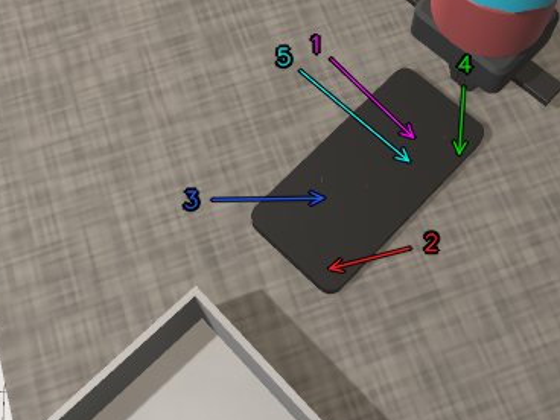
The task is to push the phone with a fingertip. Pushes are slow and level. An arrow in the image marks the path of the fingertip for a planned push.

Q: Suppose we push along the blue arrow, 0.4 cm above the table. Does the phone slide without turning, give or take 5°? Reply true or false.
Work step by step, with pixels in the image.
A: The push goes from (212, 199) to (322, 198).
In the image, it goes mostly right.
The center of mass is at (369, 175).
The push's line passes below the center of mass.
Pushing right, below the center of mass, turns it counterclockwise.
Answer: false
